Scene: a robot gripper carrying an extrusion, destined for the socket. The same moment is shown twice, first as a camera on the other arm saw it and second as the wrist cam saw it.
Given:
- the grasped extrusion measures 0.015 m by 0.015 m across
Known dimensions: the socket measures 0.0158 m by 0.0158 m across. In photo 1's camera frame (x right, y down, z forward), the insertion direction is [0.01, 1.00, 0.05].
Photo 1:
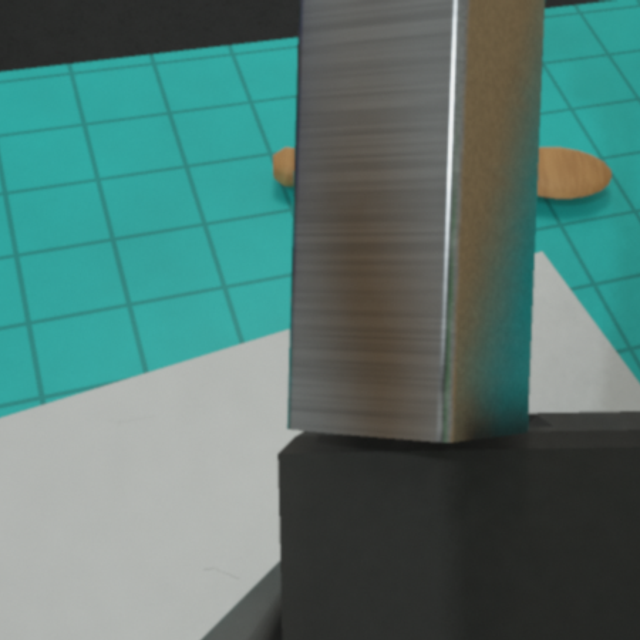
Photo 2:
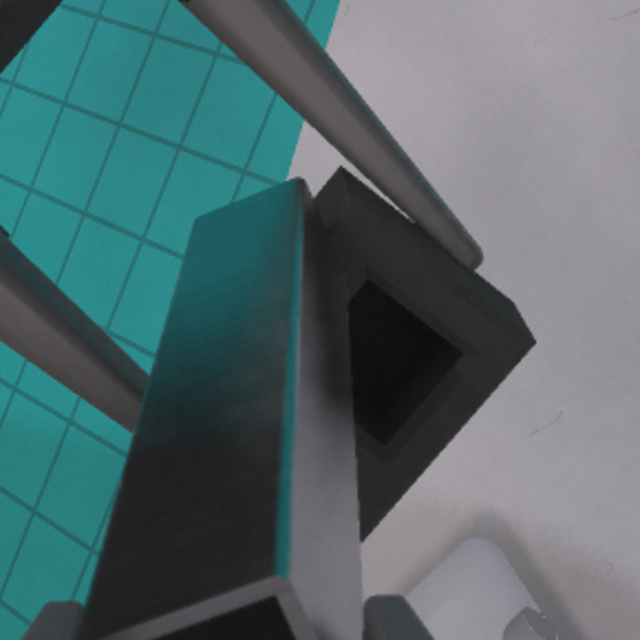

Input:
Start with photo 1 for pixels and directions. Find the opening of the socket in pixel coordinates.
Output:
[450, 421]
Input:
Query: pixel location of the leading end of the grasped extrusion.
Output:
[411, 430]
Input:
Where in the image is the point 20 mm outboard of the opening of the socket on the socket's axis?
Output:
[447, 220]
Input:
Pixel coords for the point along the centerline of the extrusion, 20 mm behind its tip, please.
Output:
[419, 185]
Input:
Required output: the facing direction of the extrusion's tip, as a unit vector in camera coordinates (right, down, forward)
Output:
[-0.04, 1.00, 0.05]
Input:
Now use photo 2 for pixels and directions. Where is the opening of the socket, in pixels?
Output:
[377, 367]
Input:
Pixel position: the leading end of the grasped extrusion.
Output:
[269, 252]
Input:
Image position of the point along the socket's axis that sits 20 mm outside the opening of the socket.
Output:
[389, 416]
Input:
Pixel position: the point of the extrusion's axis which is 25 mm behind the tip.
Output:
[263, 311]
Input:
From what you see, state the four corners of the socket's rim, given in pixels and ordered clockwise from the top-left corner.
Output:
[368, 281], [465, 357], [385, 450], [289, 376]
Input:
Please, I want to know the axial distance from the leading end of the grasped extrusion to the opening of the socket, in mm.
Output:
0.6
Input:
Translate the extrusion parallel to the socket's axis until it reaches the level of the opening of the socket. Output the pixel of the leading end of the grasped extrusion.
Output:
[269, 251]
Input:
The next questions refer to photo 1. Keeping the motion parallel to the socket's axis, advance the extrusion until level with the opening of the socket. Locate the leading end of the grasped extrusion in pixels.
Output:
[411, 438]
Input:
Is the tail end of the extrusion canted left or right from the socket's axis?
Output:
Right
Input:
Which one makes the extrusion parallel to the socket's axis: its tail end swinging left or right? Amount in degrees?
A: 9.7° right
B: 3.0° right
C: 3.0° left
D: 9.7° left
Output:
C
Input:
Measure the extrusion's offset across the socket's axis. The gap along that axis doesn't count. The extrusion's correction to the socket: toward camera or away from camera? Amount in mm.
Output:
Away from camera, 19.9 mm.
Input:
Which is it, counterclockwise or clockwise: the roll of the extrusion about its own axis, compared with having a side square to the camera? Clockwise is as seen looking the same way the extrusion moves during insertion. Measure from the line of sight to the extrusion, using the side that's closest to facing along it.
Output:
Clockwise
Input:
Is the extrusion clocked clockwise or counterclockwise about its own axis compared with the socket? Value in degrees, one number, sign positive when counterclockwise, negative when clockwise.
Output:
-28.9
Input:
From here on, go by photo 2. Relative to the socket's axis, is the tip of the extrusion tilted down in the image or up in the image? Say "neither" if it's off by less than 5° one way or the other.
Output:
neither
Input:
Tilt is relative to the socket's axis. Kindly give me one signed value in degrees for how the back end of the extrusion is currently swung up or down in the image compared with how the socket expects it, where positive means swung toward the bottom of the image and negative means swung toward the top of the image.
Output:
+2.3°
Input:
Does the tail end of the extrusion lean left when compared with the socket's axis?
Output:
Yes
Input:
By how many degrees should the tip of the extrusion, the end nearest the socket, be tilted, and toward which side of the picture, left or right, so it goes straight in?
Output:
2.0° to the left
